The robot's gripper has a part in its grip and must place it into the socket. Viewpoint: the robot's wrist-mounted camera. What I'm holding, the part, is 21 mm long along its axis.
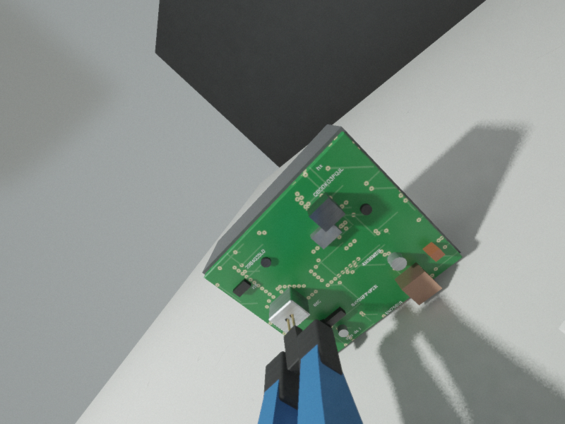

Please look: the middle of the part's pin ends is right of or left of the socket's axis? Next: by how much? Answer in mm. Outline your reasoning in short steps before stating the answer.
Leading end at (290, 317), socket at (289, 318)
Gap along the axis ≈ 0.3 mm
Pushed straight in, it lands at (290, 316)
Its miss has a component of 0.9 px right
Scale that way ≈ 2.7 px/mm
Offset = 0.9 / 2.7 = 0.3 mm
Final answer: 0.3 mm right
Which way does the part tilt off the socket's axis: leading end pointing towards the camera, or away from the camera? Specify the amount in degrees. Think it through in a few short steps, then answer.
Leading end at (290, 317)
20 mm back along its center line: (298, 363)
If it were straight, that would be at (292, 366)
The difference has a component of 1.7 px towards the camera
At about 2.49 px/mm, that's 1.7 / 2.49 = 0.7 mm
Its tail end leans asin(0.7 / 20) = 2° that way, so its leading end points away from the camera
Final answer: 2 degrees away
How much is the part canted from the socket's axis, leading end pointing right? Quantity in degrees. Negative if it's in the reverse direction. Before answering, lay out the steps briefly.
Leading end at (290, 317)
20 mm back along its center line: (298, 363)
If it were straight, that would be at (292, 366)
The difference has a component of 5.9 px right
At about 3.37 px/mm, that's 5.9 / 3.37 = 1.8 mm
Its tail end leans asin(1.8 / 20) = 5° that way, so its leading end points left
Final answer: -5
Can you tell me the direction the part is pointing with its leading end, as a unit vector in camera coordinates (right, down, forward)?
[-0.09, -0.30, 0.95]
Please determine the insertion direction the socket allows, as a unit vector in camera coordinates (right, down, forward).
[-0.01, -0.34, 0.94]
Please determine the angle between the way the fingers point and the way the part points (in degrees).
6
